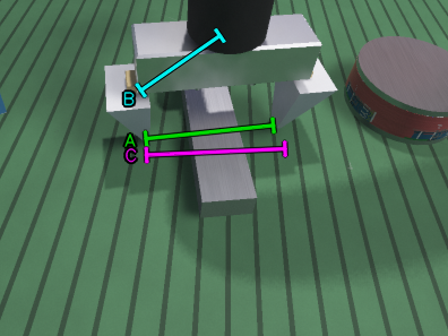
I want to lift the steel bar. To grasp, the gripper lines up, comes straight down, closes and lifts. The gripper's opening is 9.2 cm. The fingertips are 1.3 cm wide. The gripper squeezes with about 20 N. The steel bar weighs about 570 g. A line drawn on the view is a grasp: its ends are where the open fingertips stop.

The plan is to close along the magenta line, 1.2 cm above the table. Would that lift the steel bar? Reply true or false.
true
